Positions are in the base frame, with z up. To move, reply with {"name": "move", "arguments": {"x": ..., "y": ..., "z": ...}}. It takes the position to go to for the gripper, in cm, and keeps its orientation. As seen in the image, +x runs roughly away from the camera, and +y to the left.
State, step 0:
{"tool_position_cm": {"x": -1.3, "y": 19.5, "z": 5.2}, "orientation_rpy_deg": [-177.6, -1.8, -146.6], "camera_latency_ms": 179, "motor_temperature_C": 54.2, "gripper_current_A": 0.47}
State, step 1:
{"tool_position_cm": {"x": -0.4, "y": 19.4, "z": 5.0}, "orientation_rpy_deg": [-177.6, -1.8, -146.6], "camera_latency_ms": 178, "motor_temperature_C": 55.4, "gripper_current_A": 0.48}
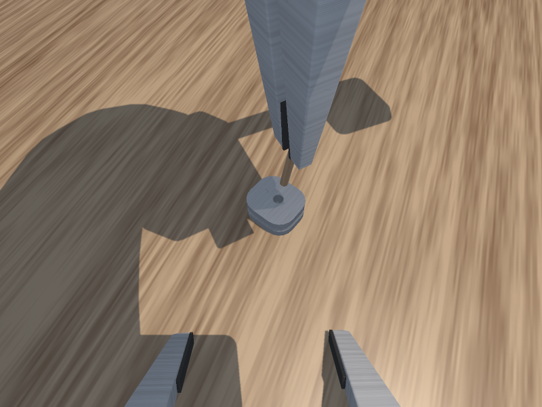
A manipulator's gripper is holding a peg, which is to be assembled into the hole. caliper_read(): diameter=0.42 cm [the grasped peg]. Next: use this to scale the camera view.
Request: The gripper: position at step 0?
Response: {"x": -1.3, "y": 19.5, "z": 5.2}
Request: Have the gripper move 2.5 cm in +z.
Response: {"name": "move", "arguments": {"x": -0.4, "y": 19.4, "z": 7.5}}
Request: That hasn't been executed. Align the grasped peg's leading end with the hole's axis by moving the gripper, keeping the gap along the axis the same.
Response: {"name": "move", "arguments": {"x": -0.5, "y": 19.7, "z": 5.0}}
